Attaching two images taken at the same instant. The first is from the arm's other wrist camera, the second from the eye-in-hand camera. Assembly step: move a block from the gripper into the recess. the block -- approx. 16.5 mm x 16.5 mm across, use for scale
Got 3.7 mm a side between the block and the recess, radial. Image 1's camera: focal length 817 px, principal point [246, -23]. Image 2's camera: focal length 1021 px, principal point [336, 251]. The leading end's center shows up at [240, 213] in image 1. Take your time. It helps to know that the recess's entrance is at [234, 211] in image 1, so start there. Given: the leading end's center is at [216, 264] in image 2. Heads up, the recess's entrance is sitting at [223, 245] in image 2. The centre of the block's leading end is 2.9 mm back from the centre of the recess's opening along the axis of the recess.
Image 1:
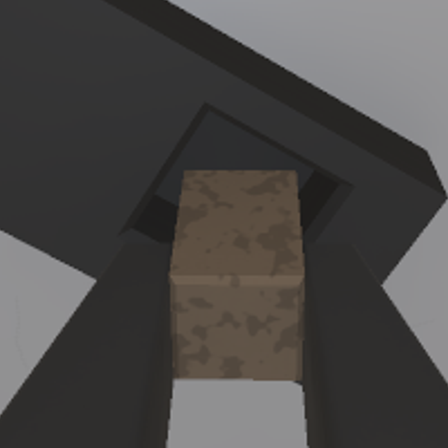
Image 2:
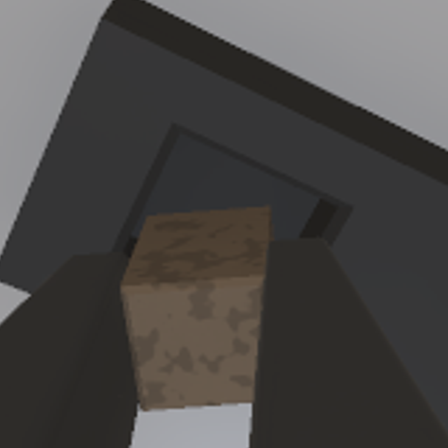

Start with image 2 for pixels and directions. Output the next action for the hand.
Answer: Tilt the block's back end 5° to the far side, pivoting on its leading end. Roll it 32° clockwise, as seen from its back end. Then push it straight in.
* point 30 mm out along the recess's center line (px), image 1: [231, 346]
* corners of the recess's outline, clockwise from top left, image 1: [208, 115], [340, 189], [259, 302], [130, 233]
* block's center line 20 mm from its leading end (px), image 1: [237, 309]
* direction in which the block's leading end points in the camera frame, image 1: [0.01, -0.34, 0.94]
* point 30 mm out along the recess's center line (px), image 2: [204, 366]
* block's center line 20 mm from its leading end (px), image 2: [204, 331]
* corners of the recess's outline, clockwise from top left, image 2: [178, 137], [338, 211], [263, 342], [110, 278]
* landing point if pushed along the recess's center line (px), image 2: [218, 255]
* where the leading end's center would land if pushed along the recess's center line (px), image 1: [240, 203]

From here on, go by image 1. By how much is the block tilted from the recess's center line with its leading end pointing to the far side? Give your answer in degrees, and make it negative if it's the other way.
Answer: -5

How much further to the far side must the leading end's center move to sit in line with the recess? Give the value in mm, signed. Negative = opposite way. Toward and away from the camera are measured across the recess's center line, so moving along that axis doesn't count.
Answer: +1.4

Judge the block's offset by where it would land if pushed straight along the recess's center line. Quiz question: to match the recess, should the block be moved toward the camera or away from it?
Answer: Away from it

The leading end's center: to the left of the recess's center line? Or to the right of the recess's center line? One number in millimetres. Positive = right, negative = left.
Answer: +0.9

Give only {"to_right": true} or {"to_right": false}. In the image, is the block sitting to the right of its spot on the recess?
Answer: {"to_right": true}
